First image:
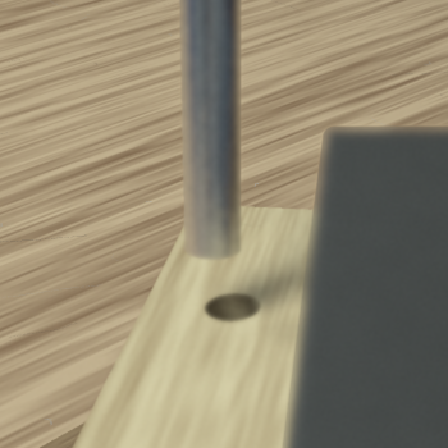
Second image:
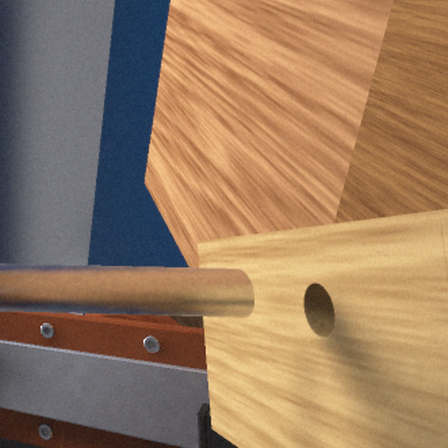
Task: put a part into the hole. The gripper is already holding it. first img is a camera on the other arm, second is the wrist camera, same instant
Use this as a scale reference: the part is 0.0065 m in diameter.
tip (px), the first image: [212, 248]
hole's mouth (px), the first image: [232, 307]
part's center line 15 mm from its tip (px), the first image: [211, 126]
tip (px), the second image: [240, 292]
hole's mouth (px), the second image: [318, 309]
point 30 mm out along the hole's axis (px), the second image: [83, 295]
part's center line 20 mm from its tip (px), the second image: [93, 289]
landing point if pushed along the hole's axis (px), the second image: [310, 296]
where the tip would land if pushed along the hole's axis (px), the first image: [217, 312]

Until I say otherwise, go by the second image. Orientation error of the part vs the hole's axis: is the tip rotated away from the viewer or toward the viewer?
away

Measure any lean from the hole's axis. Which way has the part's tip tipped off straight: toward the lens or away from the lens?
Away from the lens, by 6°.

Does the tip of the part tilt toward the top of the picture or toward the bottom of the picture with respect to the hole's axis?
up

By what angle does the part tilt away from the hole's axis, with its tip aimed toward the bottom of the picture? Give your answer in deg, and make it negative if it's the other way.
-2

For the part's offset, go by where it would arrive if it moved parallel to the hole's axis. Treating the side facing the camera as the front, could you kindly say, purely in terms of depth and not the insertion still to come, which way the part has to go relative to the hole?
Toward the front

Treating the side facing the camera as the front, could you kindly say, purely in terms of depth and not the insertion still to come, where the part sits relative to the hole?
Behind it

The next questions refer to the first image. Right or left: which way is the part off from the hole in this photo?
It's off to the left.

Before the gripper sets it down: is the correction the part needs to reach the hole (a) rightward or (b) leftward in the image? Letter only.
a

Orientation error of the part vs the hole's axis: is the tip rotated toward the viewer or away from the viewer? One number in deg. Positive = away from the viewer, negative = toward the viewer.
-6

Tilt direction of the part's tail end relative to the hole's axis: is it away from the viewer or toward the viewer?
away
